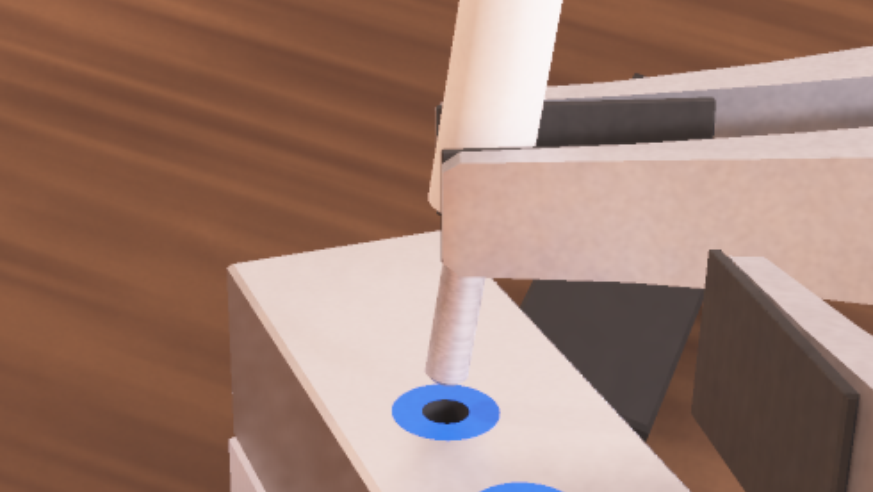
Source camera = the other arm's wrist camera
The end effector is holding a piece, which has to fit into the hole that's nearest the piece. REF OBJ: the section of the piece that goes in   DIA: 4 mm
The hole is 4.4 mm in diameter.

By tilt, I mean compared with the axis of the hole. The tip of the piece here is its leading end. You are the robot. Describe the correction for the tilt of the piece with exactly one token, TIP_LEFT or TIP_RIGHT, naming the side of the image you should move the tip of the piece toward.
TIP_RIGHT
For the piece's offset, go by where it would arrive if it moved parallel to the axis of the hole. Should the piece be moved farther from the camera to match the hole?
No
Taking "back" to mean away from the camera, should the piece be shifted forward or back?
forward
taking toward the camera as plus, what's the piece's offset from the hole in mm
-0.8 mm
